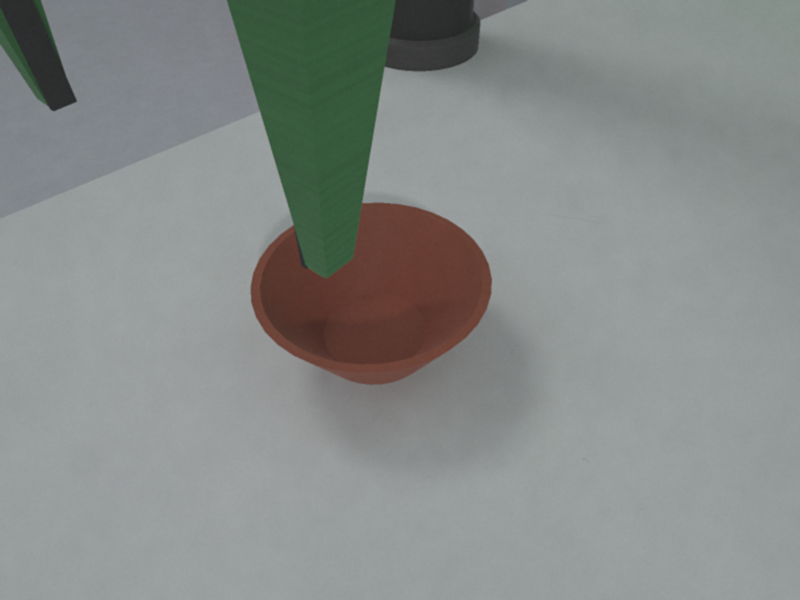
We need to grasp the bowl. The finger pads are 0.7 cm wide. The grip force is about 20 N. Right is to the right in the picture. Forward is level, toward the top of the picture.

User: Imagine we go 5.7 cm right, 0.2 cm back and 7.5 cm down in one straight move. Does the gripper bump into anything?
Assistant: No.
